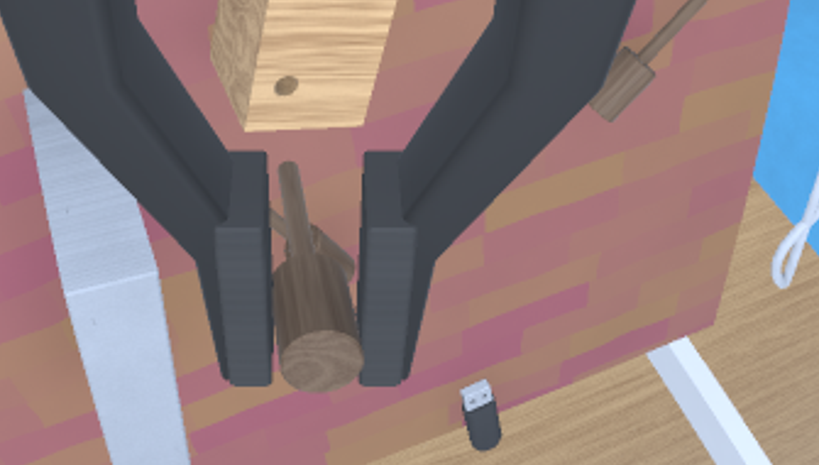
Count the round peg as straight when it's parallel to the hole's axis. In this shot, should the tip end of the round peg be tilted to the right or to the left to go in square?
It should be tilted to the left.
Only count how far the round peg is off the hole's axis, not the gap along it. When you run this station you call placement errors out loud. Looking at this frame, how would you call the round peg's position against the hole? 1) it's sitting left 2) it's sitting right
1
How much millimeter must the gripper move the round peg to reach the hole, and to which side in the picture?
8.0 mm to the right
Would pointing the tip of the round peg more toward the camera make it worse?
No
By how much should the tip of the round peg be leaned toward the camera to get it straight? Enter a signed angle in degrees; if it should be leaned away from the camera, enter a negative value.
13°
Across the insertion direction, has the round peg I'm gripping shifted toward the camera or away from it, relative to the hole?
It has shifted toward the camera.
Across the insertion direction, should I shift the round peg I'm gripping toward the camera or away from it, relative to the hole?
I should shift it away from the camera.
